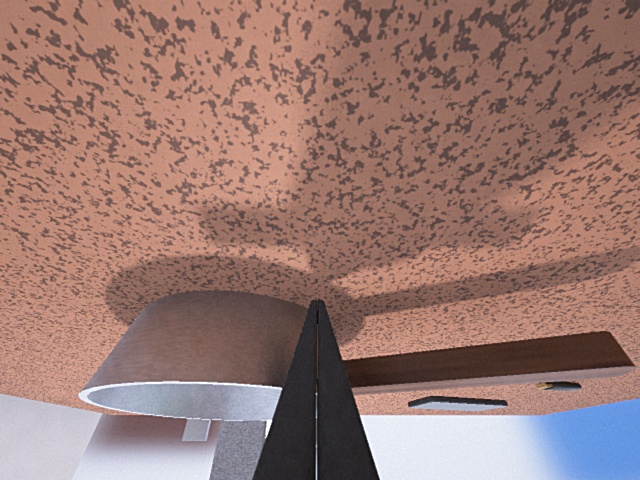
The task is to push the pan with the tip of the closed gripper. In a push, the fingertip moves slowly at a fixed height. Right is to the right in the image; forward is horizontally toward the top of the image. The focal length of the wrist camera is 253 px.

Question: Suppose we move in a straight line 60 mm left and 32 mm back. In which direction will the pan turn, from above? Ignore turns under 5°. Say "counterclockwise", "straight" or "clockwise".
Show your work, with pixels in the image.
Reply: The push goes from (317, 302) to (219, 326).
In the image, it goes mostly left.
The center of mass is at (248, 356). Projected to the push's height, it's at (249, 347).
The push's line passes above the center of mass.
Pushing left, above the center of mass, turns it counterclockwise.
Answer: counterclockwise

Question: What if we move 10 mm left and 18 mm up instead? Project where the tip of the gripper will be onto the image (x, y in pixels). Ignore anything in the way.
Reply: (295, 338)

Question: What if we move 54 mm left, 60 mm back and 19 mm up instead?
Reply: (234, 372)
